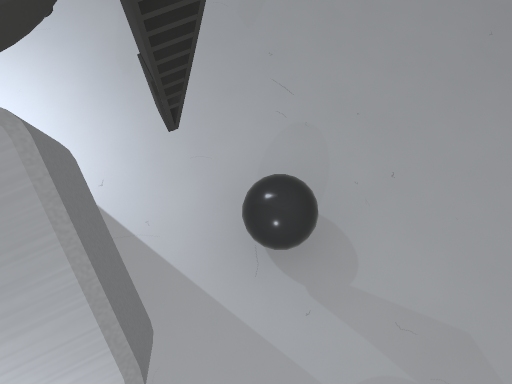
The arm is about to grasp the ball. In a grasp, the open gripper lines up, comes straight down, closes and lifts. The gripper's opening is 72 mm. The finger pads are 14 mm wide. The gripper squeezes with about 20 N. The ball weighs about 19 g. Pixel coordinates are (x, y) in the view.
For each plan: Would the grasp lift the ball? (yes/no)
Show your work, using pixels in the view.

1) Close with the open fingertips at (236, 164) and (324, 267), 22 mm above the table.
Way in: clear.
The fingers overlap it by 17 mm from their tips.
Width at the pads: 38 mm
Once gripped, the pads press on it about 10° from head-on.
Weight: about 19 g
Center of mass: (280, 211), 2 mm horizontally from the middle of where it's gripped
The pads can hold that.
Answer: yes
